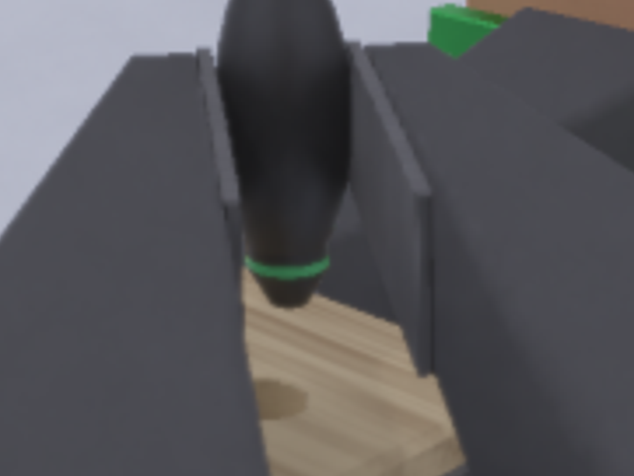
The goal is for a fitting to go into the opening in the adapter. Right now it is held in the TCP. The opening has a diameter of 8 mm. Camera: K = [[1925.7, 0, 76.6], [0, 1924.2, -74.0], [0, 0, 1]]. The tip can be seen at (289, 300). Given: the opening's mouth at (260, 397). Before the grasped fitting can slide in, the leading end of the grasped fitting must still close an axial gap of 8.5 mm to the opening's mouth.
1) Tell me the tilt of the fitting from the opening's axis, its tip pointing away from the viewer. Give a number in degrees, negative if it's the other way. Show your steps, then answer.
Tip at (289, 300)
20 mm back along its center line: (281, 72)
If it were straight, that would be at (296, 72)
The difference has a component of 0.5 px toward the viewer
At about 3.39 px/mm, that's 0.5 / 3.39 = 0.1 mm
Its back end leans asin(0.1 / 20) = 0° that way
Answer: 0

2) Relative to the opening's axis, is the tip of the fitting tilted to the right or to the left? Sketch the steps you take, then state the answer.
Tip at (289, 300)
20 mm back along its center line: (281, 72)
If it were straight, that would be at (296, 72)
The difference has a component of 15.0 px to the left
At about 12.26 px/mm, that's 15.0 / 12.26 = 1.2 mm
Its back end leans asin(1.2 / 20) = 3° that way, so its tip points to the right
Answer: Right

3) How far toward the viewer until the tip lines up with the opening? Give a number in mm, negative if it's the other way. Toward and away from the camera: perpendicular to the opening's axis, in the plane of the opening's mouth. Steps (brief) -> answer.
Tip at (289, 300), opening at (260, 397)
Gap along the axis ≈ 8.5 mm
Pushed straight in, it lands at (285, 394)
Its miss has a component of 4.4 px away from the viewer
Scale that way ≈ 5.2 px/mm
Offset = 4.4 / 5.2 = 0.8 mm
Answer: 0.8

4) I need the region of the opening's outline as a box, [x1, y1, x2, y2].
[213, 377, 307, 418]

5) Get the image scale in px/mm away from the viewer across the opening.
5.2

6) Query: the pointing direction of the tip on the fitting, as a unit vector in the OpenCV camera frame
[0.05, 0.98, 0.21]

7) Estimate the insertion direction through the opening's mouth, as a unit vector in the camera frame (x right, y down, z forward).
[-0.01, 0.98, 0.21]

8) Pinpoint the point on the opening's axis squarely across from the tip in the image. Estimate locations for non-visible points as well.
(263, 303)
